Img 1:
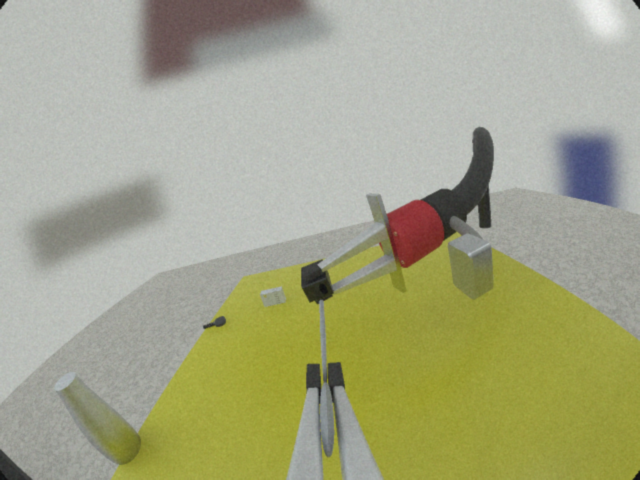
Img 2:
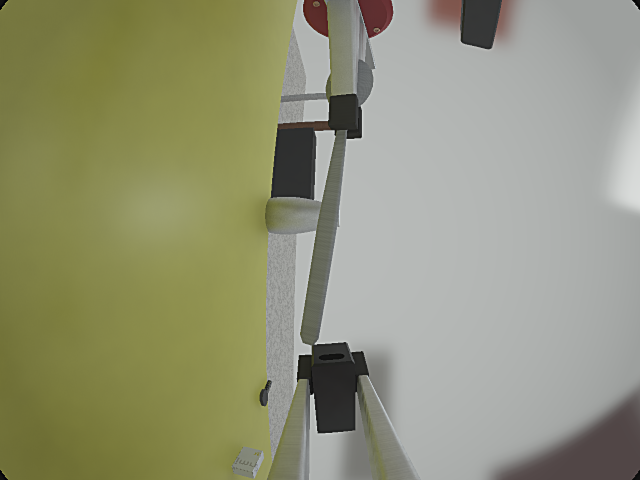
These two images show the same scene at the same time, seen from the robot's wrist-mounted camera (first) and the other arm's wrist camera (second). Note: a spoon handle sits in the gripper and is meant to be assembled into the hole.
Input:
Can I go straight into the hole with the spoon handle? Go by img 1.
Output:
No. Swing the spoon handle's back end 2 deg to the right and 12 deg further from the camera, pivoting on its leading end. Turn it 21 deg anticlockwise, as seen from its back end. Shift the spoon handle 4 mm to the right and 13 mm nearer to the camera. Then guide it straight in.

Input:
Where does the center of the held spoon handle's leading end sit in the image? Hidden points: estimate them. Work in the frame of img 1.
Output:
[321, 303]

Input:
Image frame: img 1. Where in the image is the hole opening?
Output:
[323, 289]

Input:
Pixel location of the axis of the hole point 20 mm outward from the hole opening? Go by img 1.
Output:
[325, 300]

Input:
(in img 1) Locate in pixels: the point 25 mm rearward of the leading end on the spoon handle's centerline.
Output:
[322, 313]

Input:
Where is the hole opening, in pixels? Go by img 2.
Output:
[331, 356]

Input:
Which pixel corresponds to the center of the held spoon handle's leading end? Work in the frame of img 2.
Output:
[308, 343]

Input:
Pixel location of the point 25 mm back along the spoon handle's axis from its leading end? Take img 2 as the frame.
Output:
[315, 297]

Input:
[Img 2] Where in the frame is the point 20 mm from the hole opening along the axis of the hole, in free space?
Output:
[329, 318]

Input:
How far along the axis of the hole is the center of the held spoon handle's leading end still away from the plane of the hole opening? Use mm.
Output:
5 mm

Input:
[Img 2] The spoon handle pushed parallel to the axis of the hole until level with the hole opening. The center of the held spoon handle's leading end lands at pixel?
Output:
[308, 352]

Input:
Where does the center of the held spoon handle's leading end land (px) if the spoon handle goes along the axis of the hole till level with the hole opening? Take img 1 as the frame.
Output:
[321, 300]
